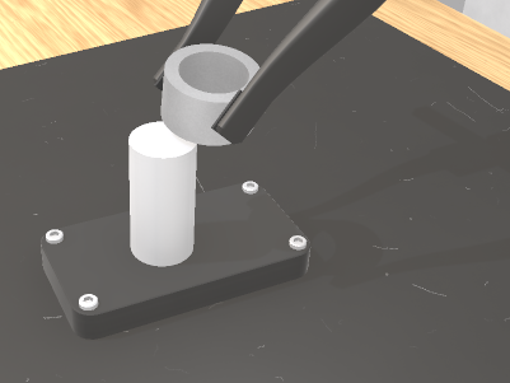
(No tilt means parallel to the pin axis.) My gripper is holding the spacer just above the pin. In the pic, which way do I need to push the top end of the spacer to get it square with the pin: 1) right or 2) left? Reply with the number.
2

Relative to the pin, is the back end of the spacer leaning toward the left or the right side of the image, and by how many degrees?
Toward the right side, 4 degrees

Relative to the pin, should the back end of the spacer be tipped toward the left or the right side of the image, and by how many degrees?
Toward the left side, 4 degrees

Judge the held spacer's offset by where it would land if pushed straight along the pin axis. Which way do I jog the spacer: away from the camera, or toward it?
toward

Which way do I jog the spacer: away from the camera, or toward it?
toward

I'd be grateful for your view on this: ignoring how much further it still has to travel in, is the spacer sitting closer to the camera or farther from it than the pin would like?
farther

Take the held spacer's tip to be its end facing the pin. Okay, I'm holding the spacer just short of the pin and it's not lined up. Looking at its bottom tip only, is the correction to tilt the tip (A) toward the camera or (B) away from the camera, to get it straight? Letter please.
A

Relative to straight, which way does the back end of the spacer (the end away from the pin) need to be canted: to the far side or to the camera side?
Far side

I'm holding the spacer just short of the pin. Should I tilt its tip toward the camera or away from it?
Toward the camera.

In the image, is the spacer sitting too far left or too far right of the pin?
Right

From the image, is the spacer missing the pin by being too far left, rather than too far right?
No
